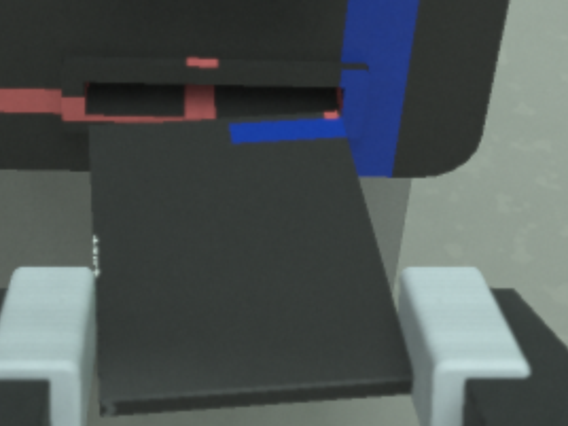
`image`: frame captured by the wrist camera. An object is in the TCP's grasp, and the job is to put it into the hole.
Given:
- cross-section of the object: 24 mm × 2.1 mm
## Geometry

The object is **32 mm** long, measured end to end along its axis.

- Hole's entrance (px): (214, 101)
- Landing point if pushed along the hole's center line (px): (213, 77)
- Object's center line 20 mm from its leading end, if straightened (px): (219, 281)
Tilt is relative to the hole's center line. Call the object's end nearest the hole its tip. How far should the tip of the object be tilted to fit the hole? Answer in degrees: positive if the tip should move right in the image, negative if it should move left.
+5°
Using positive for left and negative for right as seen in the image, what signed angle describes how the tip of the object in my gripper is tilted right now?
5°
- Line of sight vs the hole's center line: 39 deg
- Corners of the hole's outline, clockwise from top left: (83, 81), (345, 87), (341, 121), (84, 115)
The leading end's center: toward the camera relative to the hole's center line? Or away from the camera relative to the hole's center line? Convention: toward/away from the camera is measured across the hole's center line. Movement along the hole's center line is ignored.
Toward
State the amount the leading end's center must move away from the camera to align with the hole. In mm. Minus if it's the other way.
+3.1
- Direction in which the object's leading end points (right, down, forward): [-0.09, -0.56, 0.83]
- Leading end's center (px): (214, 125)
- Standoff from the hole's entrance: 7.4 mm
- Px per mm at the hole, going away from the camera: 7.7
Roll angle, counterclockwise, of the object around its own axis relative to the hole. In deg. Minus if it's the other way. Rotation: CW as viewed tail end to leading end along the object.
+2
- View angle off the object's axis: 40 deg
